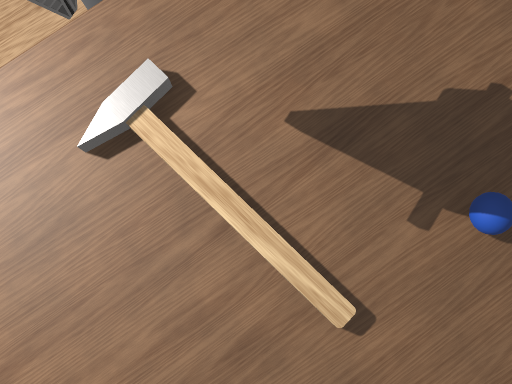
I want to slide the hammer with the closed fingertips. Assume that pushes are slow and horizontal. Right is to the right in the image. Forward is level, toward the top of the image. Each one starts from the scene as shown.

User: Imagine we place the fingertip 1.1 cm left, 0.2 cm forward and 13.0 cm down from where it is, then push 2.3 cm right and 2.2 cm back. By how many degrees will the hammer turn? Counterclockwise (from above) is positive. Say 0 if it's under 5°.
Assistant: 0

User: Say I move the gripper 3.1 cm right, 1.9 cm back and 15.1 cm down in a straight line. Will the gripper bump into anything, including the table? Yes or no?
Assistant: Yes

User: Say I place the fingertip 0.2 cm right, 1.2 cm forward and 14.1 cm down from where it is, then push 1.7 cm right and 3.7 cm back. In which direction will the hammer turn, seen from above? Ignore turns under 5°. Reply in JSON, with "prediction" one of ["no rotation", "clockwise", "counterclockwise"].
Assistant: {"prediction": "no rotation"}

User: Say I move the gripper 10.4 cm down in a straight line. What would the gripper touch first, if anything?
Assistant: Nothing

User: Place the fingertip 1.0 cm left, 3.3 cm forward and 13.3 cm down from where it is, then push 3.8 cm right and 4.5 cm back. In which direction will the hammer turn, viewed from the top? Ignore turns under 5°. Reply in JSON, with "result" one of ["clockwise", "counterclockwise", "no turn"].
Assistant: {"result": "clockwise"}

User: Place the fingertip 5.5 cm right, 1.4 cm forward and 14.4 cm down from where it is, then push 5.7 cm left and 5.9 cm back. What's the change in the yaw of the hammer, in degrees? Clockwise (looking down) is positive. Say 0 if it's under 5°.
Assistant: -30

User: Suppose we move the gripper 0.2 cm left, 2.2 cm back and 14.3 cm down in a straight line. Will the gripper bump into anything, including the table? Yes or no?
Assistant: Yes

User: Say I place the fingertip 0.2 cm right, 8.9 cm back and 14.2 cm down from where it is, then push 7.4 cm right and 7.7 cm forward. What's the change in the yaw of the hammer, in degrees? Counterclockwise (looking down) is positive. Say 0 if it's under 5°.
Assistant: 62

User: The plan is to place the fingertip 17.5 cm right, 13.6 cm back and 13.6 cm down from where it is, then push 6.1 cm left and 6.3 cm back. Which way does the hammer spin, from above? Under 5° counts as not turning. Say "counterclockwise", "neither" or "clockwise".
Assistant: clockwise

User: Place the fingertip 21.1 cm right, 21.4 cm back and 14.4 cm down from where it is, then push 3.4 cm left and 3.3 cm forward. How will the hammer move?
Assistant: It slides along with almost no turn.
